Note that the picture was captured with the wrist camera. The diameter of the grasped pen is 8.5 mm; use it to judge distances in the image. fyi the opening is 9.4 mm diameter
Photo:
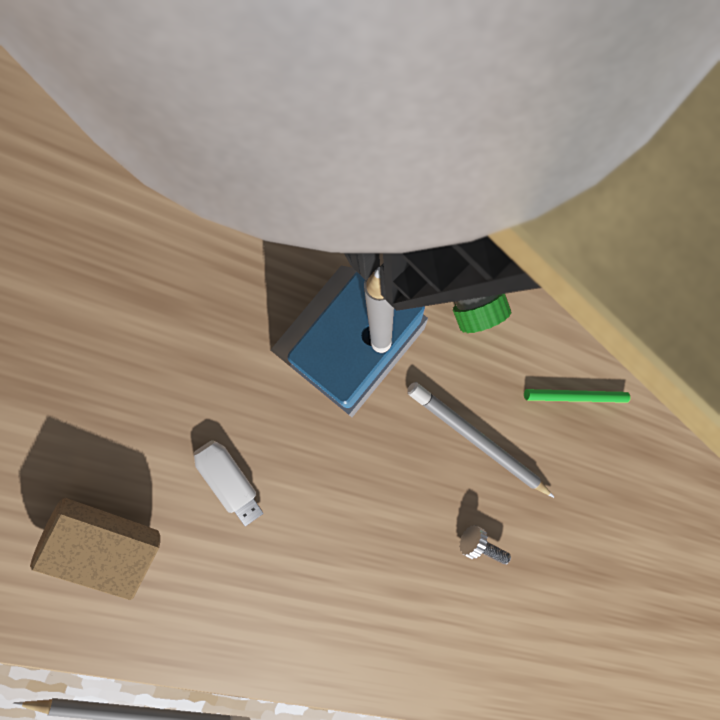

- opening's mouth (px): [372, 335]
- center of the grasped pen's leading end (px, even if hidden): [381, 342]
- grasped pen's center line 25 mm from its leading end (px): [381, 333]
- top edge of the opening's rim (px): [372, 324]
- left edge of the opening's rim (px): [361, 335]
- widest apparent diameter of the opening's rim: 22 px
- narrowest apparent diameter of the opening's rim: 21 px
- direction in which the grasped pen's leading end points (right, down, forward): [0.02, 0.12, 0.99]

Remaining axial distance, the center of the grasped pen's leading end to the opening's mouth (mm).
Can't tell exactly when looking along the axis: about 0 to 21 mm. A look from the side would settle it.
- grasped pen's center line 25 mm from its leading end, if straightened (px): [381, 333]
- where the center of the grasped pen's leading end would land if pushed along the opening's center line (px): [381, 343]
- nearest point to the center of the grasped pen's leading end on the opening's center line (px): [372, 334]

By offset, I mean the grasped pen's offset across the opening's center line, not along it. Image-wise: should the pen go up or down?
Up

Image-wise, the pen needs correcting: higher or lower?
Higher
